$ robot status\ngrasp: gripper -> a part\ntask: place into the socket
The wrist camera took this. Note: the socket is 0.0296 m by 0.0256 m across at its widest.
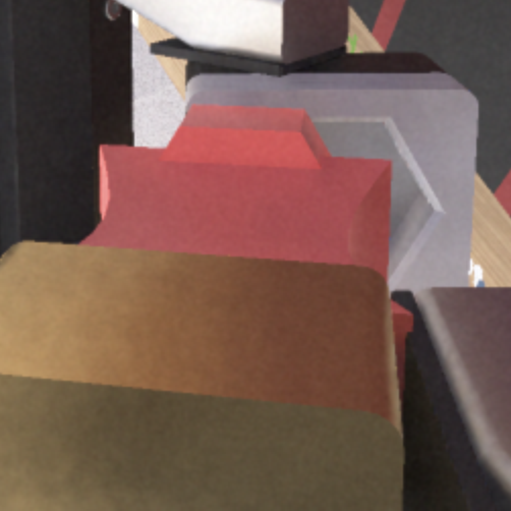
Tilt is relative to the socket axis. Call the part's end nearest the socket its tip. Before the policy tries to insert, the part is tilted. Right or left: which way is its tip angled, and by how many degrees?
Right, 10 degrees
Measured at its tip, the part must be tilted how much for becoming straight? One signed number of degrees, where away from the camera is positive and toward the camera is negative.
-3°
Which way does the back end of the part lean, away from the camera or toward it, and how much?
Toward the camera, 3 degrees.
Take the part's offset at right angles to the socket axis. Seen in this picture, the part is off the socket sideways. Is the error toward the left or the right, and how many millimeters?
Toward the left, 9.6 mm
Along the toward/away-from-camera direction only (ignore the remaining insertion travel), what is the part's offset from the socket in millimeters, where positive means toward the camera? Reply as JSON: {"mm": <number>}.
{"mm": 8.7}
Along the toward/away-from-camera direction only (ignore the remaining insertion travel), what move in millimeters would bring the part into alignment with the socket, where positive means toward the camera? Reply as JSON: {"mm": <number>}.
{"mm": -8.7}
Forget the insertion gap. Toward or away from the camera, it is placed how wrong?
Too much toward the camera
